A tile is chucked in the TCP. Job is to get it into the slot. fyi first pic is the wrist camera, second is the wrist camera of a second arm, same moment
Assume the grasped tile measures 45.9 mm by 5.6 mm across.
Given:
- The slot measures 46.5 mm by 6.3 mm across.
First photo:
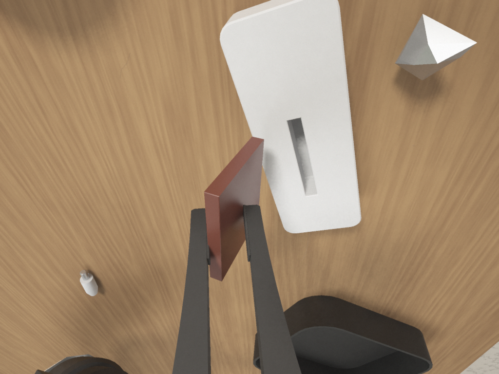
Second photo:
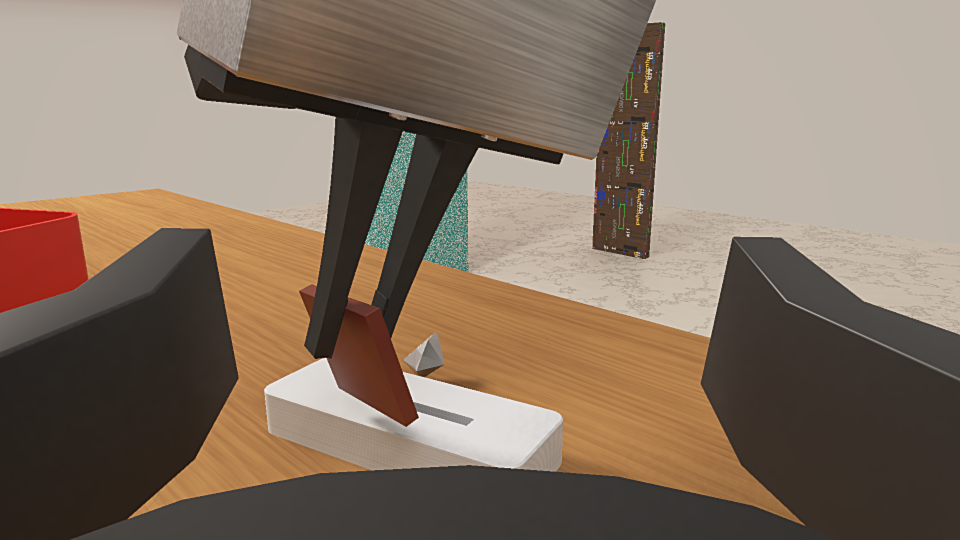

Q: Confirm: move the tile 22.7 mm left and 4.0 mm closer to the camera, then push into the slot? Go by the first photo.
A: Not yet. That move goes the wrong way. Swing the tile's back end 16° right and 4° farther from the camera, pivoting on its leading end. Turn it 19° counterclockwise, as seen from its back end. Move the tile 22.7 mm right and 4.0 mm closer to the camera. Then slide it straight in.
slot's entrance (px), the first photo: (303, 161)
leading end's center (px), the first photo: (255, 180)
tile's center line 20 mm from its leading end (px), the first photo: (238, 205)
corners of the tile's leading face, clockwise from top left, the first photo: (252, 136), (264, 138), (258, 217), (248, 214)
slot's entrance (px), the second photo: (419, 407)
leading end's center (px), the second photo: (376, 402)
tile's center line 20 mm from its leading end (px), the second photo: (358, 355)
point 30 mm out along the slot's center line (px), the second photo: (417, 335)
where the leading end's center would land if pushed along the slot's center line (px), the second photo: (377, 431)
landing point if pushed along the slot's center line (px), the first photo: (257, 166)

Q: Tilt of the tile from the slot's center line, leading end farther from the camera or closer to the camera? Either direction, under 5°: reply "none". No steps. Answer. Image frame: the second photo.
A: farther

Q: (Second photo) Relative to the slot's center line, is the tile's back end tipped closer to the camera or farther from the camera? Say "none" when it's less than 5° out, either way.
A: closer
